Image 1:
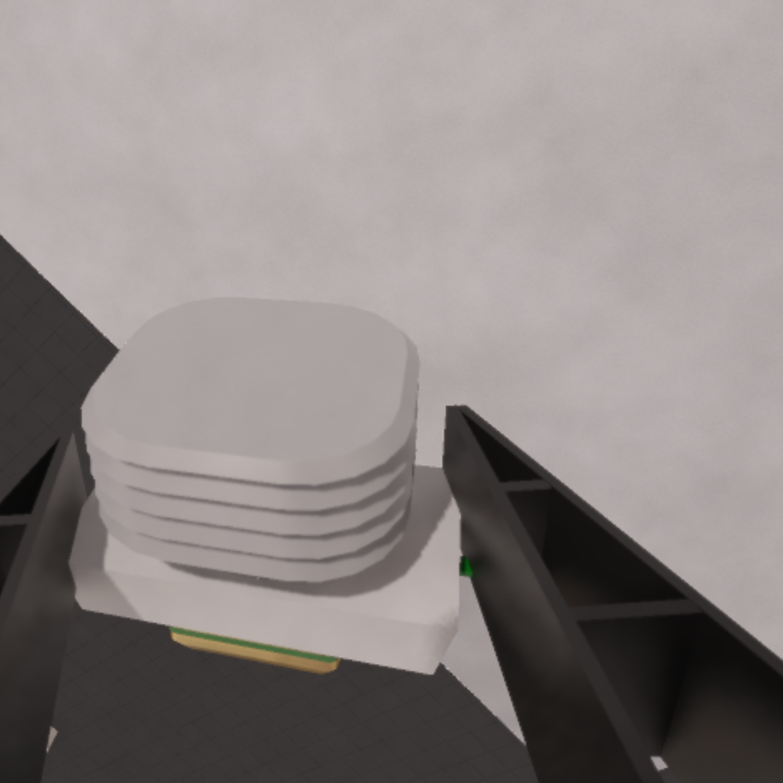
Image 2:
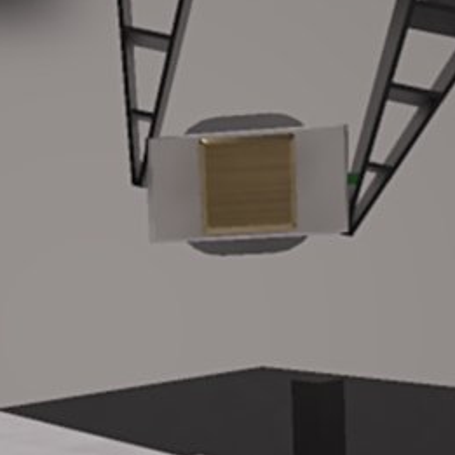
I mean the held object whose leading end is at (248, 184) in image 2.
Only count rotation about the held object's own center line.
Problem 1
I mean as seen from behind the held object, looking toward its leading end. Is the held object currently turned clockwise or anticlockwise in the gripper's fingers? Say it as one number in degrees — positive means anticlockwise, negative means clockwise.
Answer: -16

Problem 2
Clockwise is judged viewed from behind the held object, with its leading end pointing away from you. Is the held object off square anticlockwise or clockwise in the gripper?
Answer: Clockwise
